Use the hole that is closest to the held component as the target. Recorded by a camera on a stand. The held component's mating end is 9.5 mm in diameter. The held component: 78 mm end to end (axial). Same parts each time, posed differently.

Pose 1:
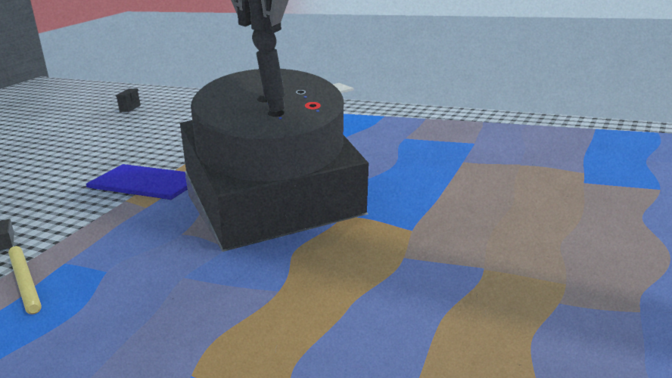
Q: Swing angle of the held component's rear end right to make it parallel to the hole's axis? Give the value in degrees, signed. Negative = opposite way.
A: 7
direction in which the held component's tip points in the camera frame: [0.12, 0.88, 0.45]
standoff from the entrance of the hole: 2 mm

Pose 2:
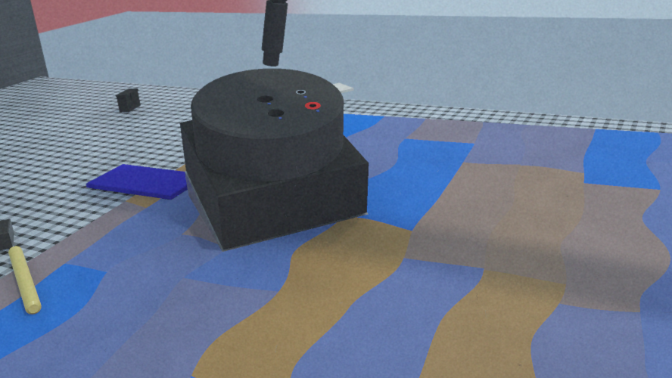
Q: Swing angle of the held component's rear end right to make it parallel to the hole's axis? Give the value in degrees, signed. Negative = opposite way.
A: -9
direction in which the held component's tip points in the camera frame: [-0.15, 0.91, 0.39]
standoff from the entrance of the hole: 30 mm

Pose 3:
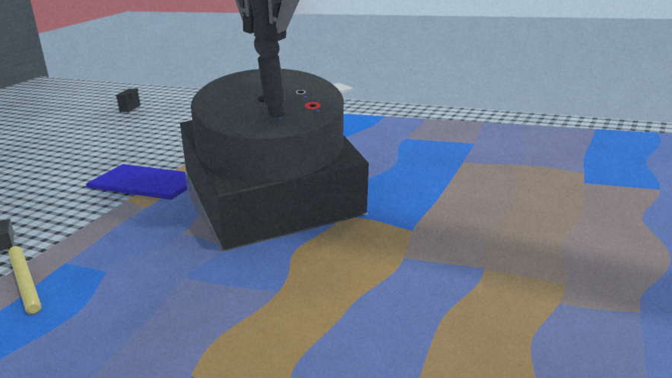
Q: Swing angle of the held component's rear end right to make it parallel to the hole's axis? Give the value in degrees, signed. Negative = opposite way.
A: 5
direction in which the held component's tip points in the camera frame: [0.07, 0.81, 0.58]
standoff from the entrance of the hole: 3 mm

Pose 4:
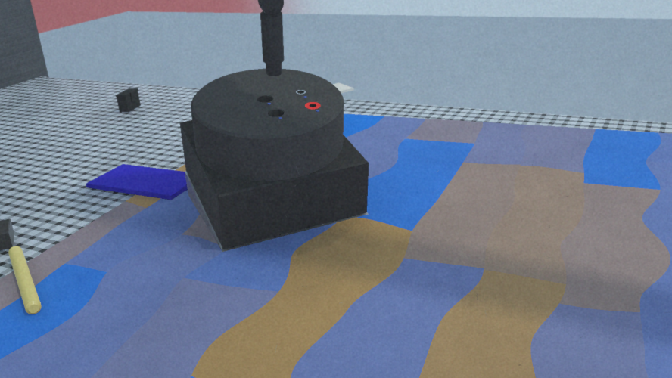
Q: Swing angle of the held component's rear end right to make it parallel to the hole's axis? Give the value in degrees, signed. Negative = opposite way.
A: 0
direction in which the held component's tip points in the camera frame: [-0.02, 0.84, 0.54]
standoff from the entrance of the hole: 26 mm

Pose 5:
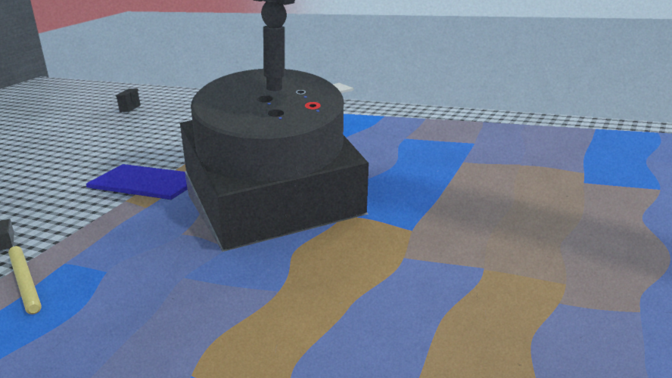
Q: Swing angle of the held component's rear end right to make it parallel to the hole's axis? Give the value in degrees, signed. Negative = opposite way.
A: -2
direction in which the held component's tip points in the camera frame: [-0.03, 0.92, 0.39]
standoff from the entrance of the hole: 18 mm

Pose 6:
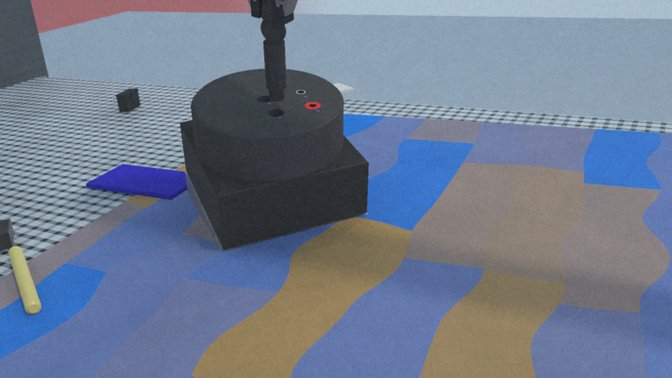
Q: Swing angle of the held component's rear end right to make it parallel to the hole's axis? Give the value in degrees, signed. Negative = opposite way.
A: 1
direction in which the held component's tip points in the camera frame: [-0.01, 0.82, 0.57]
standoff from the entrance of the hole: 10 mm

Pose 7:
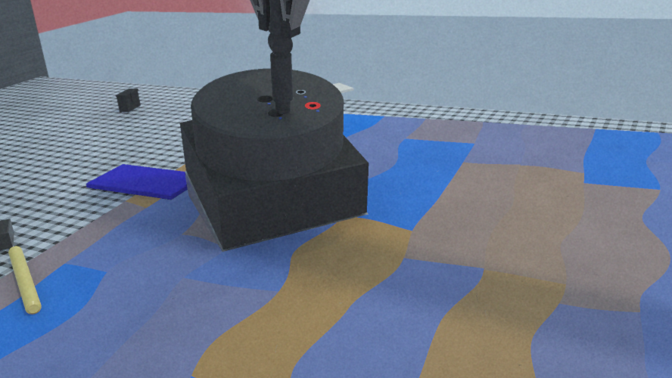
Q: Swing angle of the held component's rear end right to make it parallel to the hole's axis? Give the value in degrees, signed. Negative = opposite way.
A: 0
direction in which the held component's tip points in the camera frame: [-0.01, 0.83, 0.56]
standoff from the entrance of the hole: 3 mm
